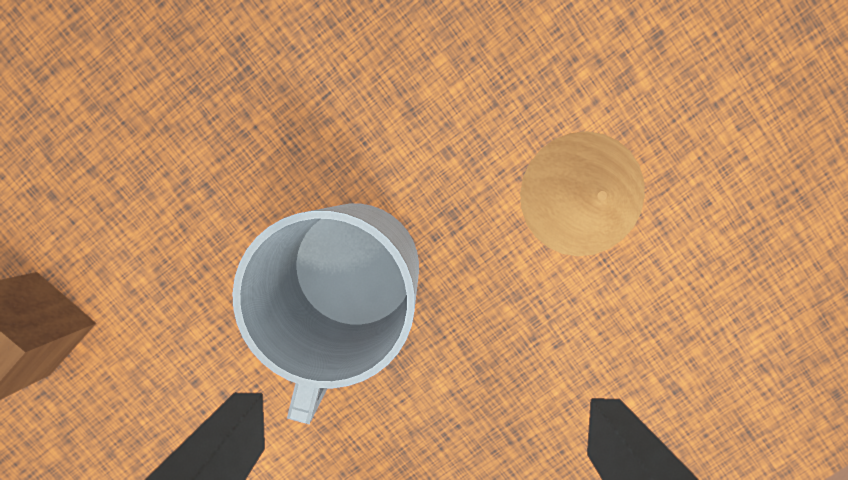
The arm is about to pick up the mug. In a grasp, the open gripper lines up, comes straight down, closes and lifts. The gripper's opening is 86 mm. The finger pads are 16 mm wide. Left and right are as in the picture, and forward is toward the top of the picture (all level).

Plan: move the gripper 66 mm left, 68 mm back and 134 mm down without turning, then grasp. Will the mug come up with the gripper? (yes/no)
no

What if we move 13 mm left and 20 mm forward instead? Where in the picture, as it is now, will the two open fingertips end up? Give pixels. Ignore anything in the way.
(212, 351) and (543, 356)

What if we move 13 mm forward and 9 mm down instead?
(274, 362) and (578, 367)
